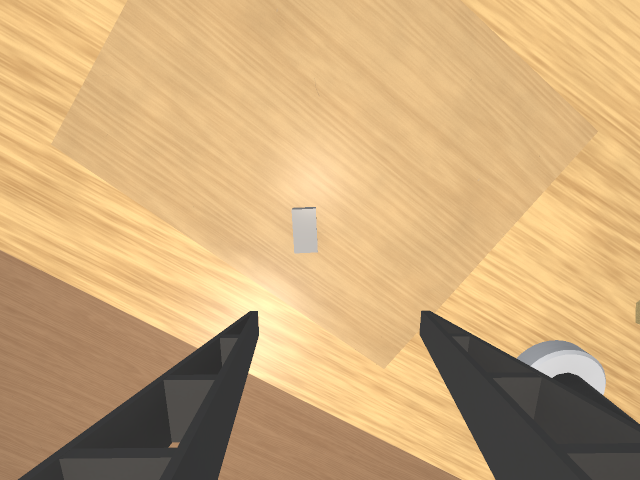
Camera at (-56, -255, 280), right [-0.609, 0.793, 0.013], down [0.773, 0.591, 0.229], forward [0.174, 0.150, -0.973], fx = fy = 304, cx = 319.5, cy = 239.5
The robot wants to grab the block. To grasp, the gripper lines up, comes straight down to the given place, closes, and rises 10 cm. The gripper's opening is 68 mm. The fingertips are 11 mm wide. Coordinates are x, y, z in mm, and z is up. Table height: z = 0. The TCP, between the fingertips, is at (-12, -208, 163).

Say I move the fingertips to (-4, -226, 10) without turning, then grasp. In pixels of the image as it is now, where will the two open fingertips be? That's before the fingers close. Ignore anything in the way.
(268, 234) and (343, 234)

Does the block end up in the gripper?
Yes.

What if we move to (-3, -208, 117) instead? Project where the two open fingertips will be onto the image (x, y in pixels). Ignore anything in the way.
(263, 295) and (382, 294)

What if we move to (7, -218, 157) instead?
(217, 335) and (369, 334)

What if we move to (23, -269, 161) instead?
(91, 300) and (254, 300)

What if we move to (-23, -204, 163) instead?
(283, 309) and (446, 308)
